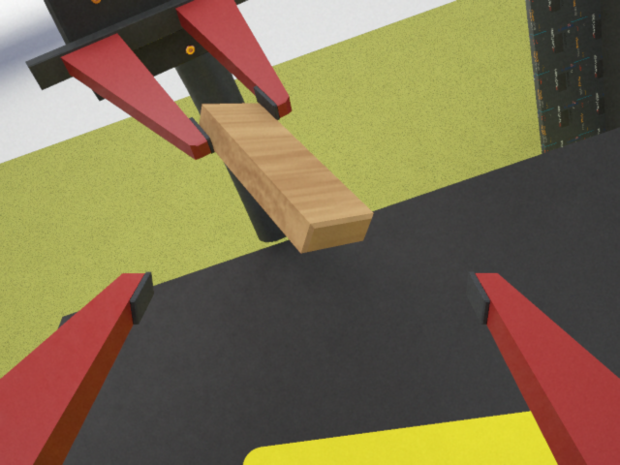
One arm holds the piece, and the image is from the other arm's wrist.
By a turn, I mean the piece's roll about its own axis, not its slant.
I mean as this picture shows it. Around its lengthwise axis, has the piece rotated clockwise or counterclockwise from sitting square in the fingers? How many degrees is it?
Clockwise, 26 deg

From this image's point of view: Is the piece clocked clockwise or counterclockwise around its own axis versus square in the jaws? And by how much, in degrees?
Clockwise, 26 deg

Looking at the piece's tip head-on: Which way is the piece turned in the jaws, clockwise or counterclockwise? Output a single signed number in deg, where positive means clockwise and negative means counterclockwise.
26

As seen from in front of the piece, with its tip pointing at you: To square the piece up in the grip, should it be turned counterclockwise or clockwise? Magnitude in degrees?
Counterclockwise, 26 deg
